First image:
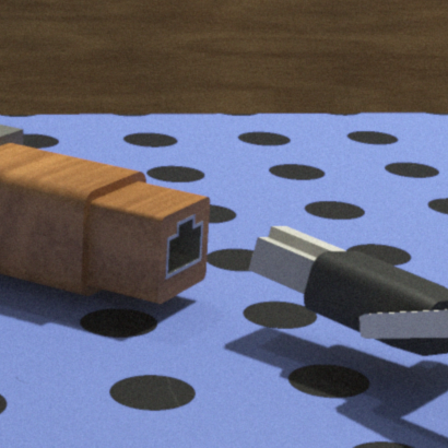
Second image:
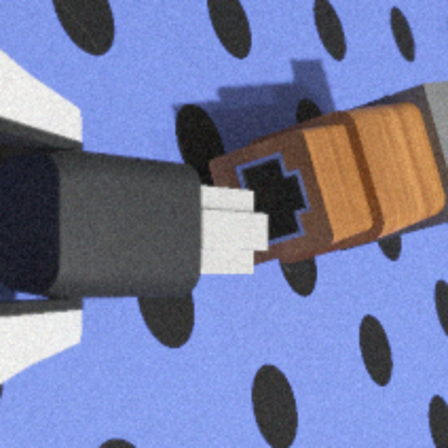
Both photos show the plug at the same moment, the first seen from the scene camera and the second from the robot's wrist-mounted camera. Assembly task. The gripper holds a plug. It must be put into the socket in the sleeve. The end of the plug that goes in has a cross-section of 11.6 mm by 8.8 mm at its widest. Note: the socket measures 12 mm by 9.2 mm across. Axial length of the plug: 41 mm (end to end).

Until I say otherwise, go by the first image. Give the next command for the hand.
Swing the plug's rear end 8° toward the top of the picture and 9° to the far side, pivoting on its leading end. Twist it 13° counterclockwise, as seen from its rear end. Move the plug 3 mm toward the bottom of the picture and 2 mm to the near side. Then slide it straight in.
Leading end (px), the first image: (270, 253)
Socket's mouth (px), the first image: (184, 249)
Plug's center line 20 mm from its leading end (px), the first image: (353, 288)
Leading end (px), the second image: (235, 233)
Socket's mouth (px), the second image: (270, 200)
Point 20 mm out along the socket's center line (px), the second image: (206, 217)
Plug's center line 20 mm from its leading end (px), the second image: (145, 228)
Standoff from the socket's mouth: 17 mm
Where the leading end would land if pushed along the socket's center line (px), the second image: (287, 217)
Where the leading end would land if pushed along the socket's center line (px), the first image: (193, 235)
